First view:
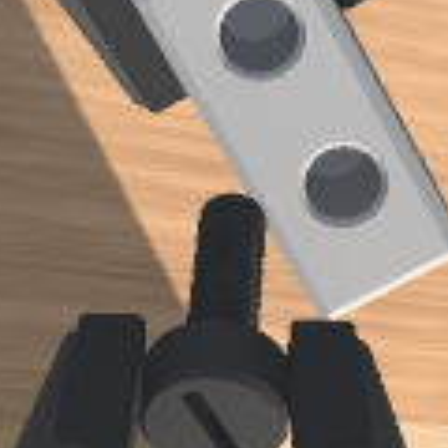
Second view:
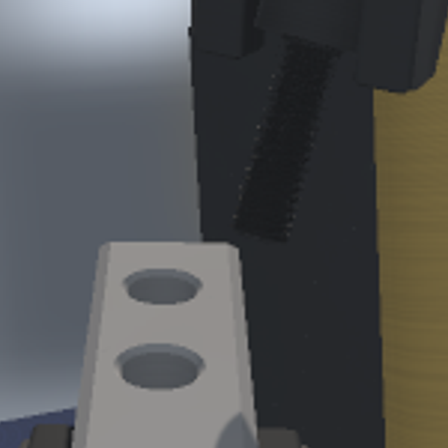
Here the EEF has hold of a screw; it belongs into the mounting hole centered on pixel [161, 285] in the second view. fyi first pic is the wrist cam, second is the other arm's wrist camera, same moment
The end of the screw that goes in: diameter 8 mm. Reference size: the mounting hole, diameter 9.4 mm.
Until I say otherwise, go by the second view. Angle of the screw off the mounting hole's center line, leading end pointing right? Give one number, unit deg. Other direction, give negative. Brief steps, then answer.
Leading end at (258, 236)
20 mm back along its center line: (302, 81)
If it were straight, that would be at (267, 83)
The difference has a component of 38.0 px right
At about 8.3 px/mm, that's 38.0 / 8.3 = 4.6 mm
Its tail end leans asin(4.6 / 20) = 13° that way, so its leading end points left
Answer: -13
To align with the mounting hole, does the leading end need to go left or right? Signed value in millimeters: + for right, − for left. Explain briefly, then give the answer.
Leading end at (258, 236), mounting hole at (161, 285)
Gap along the axis ≈ 10.4 mm
Pushed straight in, it lands at (253, 309)
Its miss has a component of 92.6 px right
Scale that way ≈ 7.52 px/mm
Offset = 92.6 / 7.52 = 12.3 mm
Answer: -12.3
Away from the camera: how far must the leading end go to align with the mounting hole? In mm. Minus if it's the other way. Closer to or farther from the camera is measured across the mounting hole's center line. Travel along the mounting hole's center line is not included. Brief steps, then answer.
The second view: leading end at (258, 236), mounting hole at (161, 285)
The first view: leading end at (233, 217), mounting hole at (343, 185)
Let g be the gap along the axis, d the offset away from the second view's camera, and s the offset to the right in the second view
s ≈ 12.3 mm
In the second view it looks 6.4 mm out along the axis: 0.89 g + 0.45 d - 0.02 s = 6.4
In the first view it looks 0.2 mm out along the axis: 0.34 g + 0.92 d + 0.18 s = 0.2
Solving: g = 10.5 mm, d = -6.1 mm
Answer: 6.1
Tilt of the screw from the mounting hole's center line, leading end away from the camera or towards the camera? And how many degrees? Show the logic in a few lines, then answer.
If it were straight, the screw would be seen about 66° from end-on
It's seen about 82° from end-on
Its tail end leans 82 - 66 = 16° away from the camera, so its leading end points towards the camera
Answer: Towards, 16°
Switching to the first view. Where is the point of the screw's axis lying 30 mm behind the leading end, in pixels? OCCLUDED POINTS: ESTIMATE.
(214, 410)
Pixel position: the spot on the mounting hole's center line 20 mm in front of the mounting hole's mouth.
(360, 244)
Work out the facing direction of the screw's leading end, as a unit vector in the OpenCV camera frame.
[0.06, -0.63, 0.78]
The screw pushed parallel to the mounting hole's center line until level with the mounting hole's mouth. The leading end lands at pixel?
(231, 188)
